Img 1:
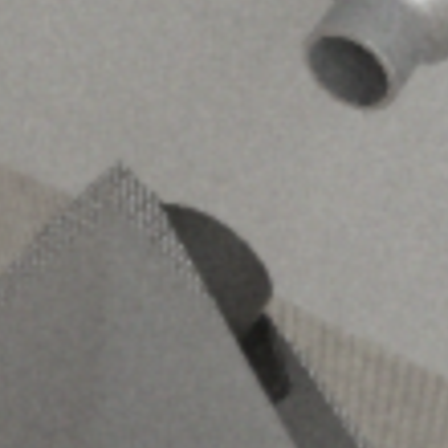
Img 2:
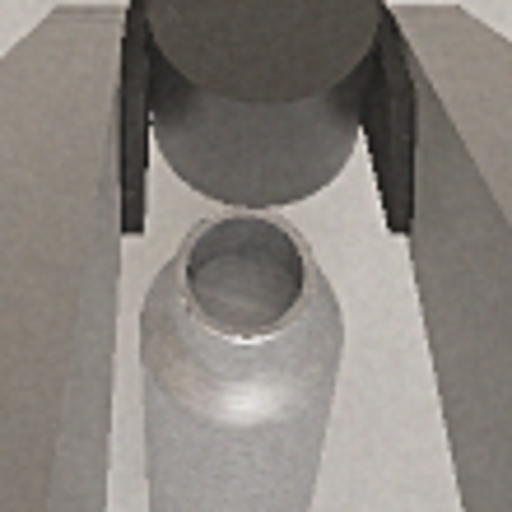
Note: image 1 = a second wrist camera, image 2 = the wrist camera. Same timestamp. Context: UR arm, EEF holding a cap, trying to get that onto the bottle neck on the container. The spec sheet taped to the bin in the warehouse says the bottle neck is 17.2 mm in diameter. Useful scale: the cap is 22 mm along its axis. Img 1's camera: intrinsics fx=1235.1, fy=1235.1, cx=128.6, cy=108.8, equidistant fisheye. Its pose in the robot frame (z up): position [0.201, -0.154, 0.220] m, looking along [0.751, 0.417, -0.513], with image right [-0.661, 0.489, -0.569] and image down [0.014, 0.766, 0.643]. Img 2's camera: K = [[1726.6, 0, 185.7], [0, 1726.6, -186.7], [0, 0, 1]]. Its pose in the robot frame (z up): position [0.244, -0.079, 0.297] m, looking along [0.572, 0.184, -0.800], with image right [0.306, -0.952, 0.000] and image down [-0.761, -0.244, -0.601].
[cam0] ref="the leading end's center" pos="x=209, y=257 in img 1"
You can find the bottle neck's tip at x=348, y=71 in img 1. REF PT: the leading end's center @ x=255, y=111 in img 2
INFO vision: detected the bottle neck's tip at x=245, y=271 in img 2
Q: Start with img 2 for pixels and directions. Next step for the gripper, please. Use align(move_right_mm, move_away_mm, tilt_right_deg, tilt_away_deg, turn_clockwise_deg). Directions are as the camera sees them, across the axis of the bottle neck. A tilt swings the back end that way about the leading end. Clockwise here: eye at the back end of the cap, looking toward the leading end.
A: align(0.2, 0.0, 0, 0, 0)
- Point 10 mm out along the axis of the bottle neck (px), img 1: x=318, y=112
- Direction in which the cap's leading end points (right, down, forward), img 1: [0.57, -0.64, 0.51]
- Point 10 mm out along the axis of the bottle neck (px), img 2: x=248, y=237
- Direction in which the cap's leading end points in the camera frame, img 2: [0.00, 0.60, 0.80]
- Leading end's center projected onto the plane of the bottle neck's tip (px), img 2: x=244, y=271
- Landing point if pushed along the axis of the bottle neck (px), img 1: x=349, y=72
